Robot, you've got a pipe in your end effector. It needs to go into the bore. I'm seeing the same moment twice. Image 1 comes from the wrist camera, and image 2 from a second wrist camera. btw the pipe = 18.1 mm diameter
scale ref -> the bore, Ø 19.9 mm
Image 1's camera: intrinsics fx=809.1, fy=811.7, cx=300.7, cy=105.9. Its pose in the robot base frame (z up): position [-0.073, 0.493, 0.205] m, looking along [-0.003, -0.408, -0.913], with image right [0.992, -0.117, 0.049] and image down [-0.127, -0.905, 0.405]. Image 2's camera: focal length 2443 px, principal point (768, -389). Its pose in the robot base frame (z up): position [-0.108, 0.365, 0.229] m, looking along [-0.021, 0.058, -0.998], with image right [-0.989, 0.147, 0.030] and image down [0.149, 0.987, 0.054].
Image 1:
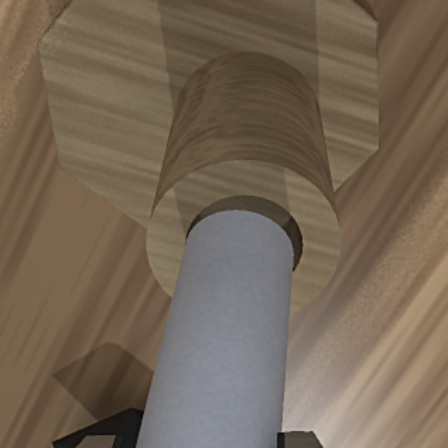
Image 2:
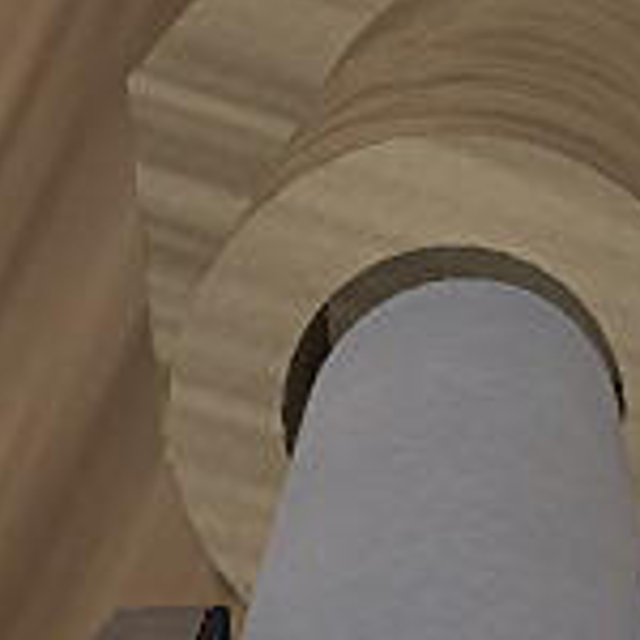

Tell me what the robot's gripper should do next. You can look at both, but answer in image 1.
Swing the pipe's back end 5° to the right and 7° nearer to the camera, pivoting on its tip. Move the pipe 1 mm to the right. Then push it straight in.
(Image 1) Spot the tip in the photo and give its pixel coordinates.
(239, 253)
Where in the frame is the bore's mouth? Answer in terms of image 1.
(244, 246)
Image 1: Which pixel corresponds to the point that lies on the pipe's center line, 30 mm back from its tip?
(216, 402)
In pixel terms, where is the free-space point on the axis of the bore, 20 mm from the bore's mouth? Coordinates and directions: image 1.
(242, 323)
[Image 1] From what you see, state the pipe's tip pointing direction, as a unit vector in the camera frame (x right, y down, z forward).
[0.04, -0.51, 0.86]
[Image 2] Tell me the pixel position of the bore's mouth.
(453, 412)
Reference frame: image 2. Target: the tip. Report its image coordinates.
(462, 438)
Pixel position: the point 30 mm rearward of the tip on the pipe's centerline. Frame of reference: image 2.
(454, 622)
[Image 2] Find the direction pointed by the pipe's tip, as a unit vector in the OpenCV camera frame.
[-0.11, 0.06, 0.99]
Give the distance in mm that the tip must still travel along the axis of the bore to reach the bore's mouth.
3 mm
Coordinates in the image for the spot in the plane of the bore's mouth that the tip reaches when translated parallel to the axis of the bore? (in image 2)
(467, 420)
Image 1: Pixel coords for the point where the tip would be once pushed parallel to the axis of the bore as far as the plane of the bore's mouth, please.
(239, 244)
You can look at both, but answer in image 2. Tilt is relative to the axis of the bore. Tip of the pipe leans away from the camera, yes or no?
Yes
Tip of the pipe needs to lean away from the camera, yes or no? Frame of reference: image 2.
No
